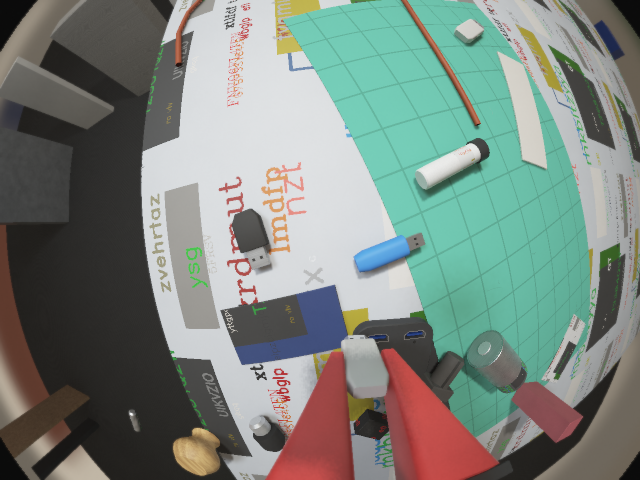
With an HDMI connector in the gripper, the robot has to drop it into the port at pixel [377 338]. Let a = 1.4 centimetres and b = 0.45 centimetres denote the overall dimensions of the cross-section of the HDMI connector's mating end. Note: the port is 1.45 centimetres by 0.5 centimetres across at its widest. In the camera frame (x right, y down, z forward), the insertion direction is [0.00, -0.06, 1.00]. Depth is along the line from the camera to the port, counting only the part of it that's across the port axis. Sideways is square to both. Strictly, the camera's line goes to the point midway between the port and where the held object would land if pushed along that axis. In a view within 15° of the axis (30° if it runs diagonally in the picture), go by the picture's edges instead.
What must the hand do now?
Tilt the HDMI connector's back end 3° towards the camera, pivoting on its tip. Move the HDMI connector 12.6 mm right and 9.6 mm away from the camera. Then slide it straight in.
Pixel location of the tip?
(355, 338)
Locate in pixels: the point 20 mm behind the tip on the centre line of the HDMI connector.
(360, 355)
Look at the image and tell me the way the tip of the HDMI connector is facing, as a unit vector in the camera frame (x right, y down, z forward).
[-0.01, -0.11, 0.99]
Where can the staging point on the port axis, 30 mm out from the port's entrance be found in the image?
(389, 362)
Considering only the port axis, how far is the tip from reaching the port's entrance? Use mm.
6.4 mm
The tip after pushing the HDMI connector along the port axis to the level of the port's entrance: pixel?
(354, 333)
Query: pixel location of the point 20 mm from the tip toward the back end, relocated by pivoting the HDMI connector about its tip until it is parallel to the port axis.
(360, 354)
